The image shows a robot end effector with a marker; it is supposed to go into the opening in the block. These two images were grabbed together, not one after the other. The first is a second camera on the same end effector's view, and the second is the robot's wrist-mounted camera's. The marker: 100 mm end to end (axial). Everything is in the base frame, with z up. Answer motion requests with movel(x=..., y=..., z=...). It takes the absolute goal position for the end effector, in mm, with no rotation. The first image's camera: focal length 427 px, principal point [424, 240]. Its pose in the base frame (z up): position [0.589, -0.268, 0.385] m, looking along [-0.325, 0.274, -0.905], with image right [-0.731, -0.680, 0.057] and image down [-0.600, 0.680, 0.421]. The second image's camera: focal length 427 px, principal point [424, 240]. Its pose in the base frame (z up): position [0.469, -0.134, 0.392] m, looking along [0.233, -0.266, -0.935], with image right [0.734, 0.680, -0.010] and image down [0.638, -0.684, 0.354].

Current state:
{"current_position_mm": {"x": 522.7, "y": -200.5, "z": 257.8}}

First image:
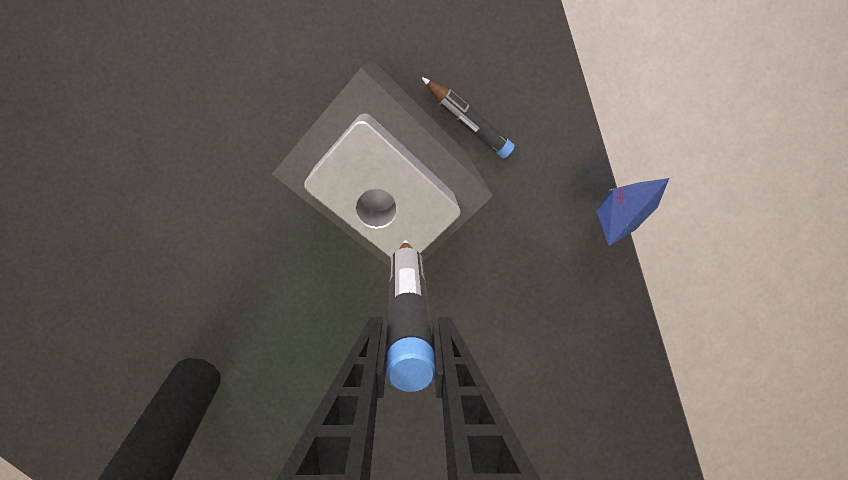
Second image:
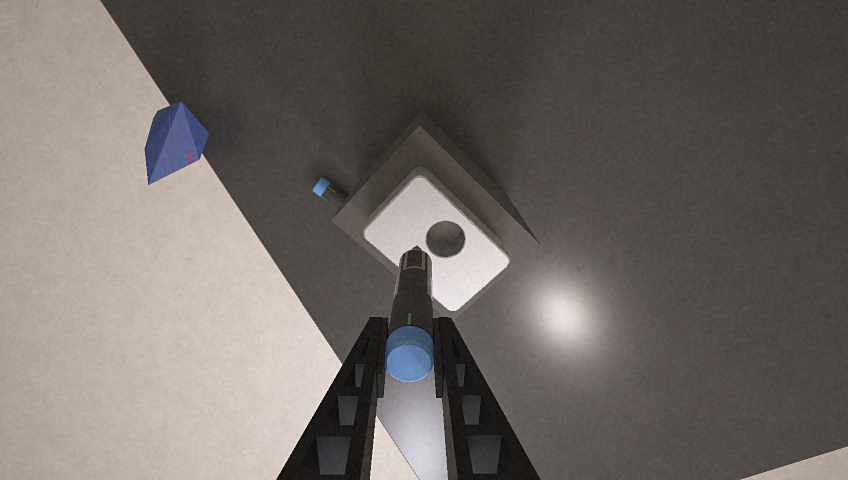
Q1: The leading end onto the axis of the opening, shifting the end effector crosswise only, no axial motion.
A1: movel(x=540.0, y=-194.7, z=257.8)
